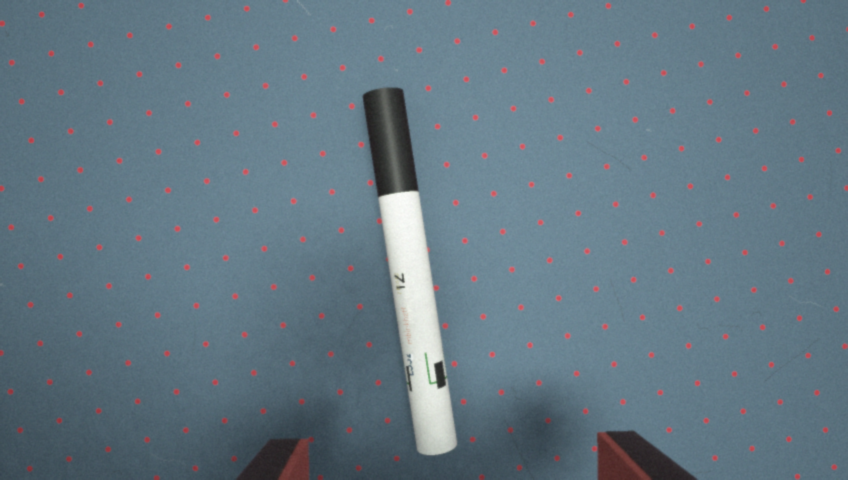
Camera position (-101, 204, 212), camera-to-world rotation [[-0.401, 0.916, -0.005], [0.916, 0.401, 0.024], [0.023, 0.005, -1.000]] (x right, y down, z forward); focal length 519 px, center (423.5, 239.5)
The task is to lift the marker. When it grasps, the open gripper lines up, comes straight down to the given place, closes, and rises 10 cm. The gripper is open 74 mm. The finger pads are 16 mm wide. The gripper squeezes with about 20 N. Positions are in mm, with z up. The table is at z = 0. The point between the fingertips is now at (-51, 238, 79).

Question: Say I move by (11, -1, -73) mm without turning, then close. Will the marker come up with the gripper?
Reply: Yes

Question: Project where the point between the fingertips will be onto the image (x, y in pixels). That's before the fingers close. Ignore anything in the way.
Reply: (424, 409)

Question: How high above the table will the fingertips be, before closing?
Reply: 6 mm

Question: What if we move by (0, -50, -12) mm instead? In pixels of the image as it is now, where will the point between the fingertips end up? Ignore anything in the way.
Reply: (286, 376)
